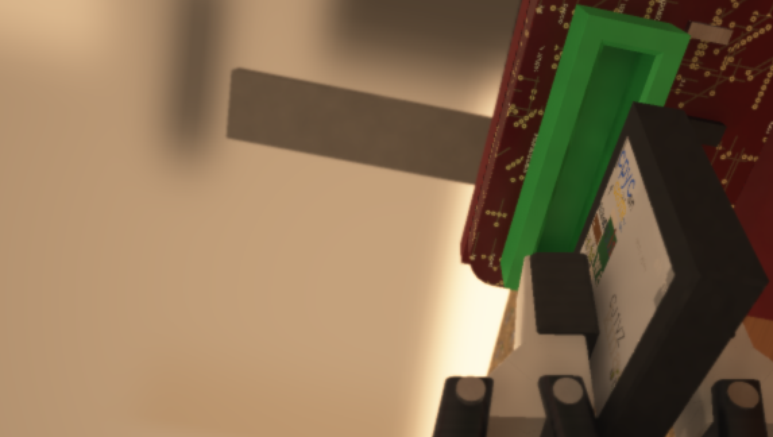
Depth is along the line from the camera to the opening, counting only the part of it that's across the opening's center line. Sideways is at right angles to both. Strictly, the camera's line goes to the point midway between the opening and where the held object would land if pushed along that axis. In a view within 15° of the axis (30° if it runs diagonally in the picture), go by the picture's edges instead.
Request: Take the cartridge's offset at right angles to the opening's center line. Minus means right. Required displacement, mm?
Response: -2.5 mm

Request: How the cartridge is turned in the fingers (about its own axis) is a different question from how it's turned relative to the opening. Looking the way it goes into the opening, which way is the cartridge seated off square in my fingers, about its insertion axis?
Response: Clockwise

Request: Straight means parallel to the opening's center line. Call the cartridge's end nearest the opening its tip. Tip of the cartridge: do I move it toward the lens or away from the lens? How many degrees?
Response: Away from the lens, 6.8°

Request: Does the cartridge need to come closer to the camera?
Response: No.

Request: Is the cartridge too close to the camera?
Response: Yes.

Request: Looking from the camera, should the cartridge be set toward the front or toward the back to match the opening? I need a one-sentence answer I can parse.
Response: It should be set toward the back.

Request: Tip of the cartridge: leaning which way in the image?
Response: Right

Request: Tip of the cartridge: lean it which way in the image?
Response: Left

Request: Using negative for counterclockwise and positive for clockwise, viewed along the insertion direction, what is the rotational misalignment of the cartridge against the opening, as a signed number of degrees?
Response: -1.6°

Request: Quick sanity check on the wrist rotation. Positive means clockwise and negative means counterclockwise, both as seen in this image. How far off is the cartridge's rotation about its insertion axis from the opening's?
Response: -1.6°
